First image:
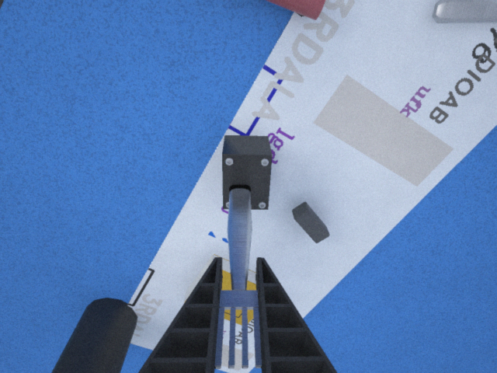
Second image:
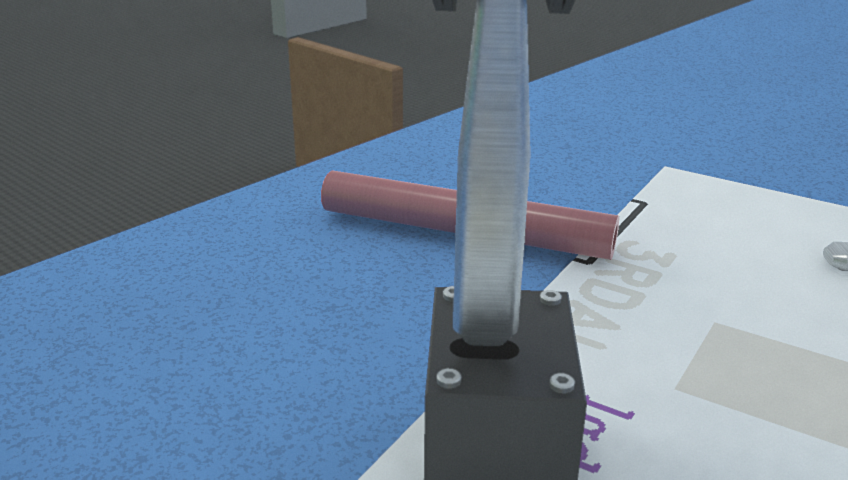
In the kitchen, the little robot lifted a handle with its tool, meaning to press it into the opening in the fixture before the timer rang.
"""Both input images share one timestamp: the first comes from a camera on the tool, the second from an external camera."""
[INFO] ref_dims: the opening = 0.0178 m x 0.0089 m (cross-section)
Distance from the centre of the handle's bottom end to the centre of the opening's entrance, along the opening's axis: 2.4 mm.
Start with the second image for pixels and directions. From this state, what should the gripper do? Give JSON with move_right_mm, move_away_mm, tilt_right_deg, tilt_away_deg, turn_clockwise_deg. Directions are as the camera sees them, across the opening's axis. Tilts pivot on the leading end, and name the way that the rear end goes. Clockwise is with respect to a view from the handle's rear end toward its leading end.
{"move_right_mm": 0.0, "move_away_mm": 0.0, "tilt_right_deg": 0, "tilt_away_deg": 0, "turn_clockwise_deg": 0}
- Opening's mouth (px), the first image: (240, 189)
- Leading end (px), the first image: (240, 191)
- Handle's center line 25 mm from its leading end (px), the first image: (239, 208)
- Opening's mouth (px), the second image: (484, 348)
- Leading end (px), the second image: (484, 340)
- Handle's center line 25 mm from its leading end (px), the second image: (489, 254)
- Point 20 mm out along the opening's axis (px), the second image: (487, 280)
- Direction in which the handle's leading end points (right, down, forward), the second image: [-0.01, 0.88, 0.47]
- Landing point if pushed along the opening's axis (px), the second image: (484, 348)
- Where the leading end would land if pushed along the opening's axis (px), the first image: (240, 189)
